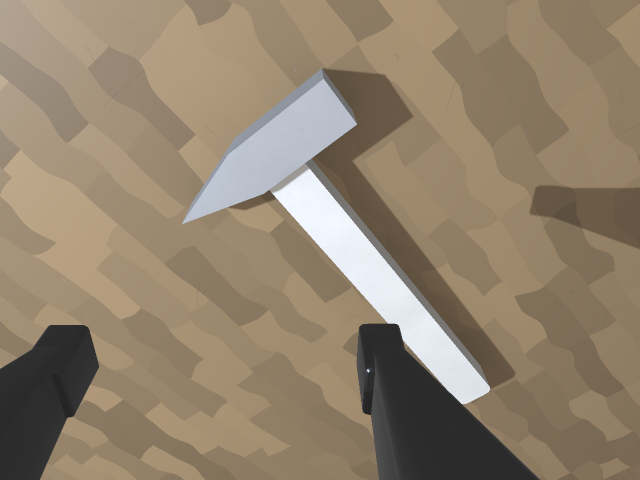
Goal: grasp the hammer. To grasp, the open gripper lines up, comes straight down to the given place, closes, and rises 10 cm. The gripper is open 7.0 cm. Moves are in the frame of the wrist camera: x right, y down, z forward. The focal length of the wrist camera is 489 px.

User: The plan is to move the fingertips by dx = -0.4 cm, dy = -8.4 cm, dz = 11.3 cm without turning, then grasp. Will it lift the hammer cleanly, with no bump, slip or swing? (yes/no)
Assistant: no
